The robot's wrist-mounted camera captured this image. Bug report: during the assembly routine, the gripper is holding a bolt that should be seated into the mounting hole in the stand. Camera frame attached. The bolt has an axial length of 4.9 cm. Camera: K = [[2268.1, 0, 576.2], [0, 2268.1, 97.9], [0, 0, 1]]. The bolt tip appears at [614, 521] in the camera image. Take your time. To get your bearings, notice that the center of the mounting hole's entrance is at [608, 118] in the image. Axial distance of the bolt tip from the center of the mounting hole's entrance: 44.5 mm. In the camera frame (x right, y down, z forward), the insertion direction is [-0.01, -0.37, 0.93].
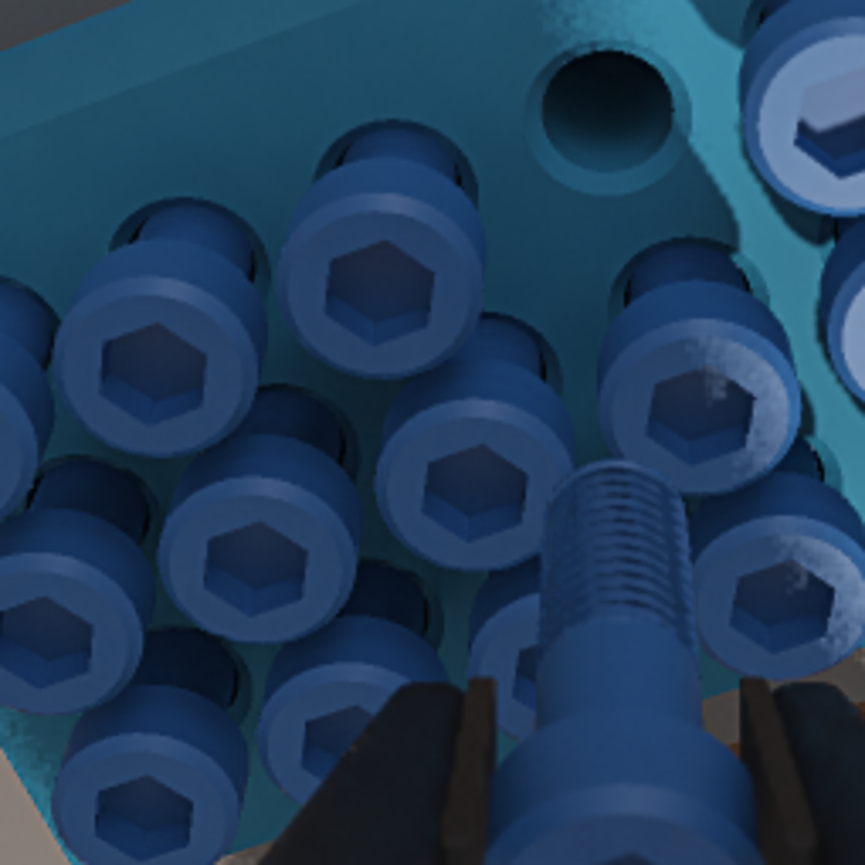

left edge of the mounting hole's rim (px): [541, 121]
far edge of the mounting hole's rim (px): [610, 179]
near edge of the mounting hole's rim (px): [605, 56]
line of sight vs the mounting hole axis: 22.5°
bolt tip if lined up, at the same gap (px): [618, 337]
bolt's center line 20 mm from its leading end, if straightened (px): [620, 672]
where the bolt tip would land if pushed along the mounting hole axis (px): [605, 274]

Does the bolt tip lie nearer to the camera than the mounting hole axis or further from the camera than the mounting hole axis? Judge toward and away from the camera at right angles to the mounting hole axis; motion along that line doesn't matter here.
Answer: further

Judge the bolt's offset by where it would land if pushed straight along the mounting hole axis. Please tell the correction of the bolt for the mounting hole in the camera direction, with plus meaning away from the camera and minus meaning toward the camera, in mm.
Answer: -16.7 mm

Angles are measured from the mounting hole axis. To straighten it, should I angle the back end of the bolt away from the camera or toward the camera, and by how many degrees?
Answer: Away from the camera, 2.9 degrees
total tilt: 2.9°
